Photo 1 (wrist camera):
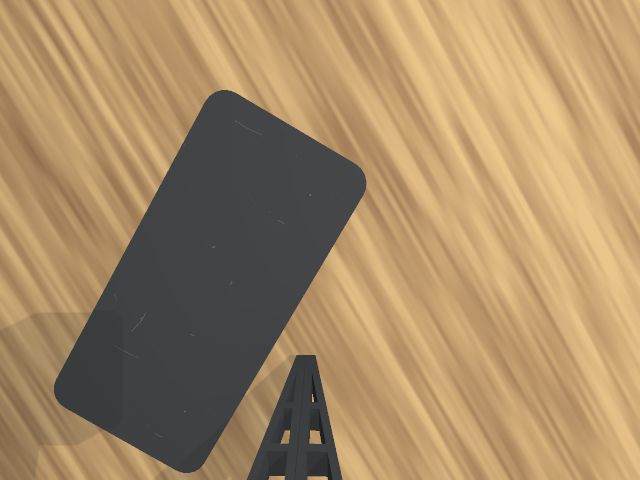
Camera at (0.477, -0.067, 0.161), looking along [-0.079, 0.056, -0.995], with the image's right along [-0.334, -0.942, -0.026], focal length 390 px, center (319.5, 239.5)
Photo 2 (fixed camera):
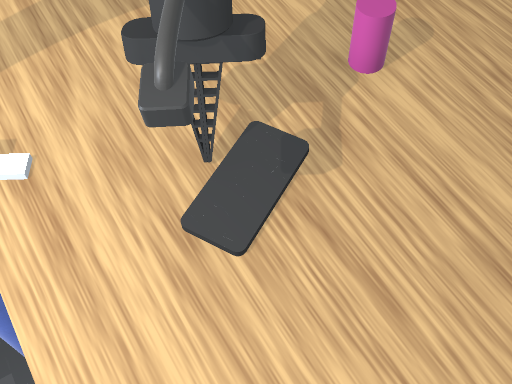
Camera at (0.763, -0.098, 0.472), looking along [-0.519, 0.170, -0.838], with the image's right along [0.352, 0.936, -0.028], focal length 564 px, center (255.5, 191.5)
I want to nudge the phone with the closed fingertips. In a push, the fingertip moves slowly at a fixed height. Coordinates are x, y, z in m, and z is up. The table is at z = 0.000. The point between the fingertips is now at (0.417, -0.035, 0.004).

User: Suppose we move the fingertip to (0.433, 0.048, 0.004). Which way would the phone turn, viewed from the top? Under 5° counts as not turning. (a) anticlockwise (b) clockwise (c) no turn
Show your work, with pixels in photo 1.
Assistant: The push goes from (306, 364) to (111, 392).
In photo 1, it goes mostly left.
The center of mass is at (207, 288).
The push's line passes below the center of mass.
Pushing left, below the center of mass, turns it clockwise.
Answer: b
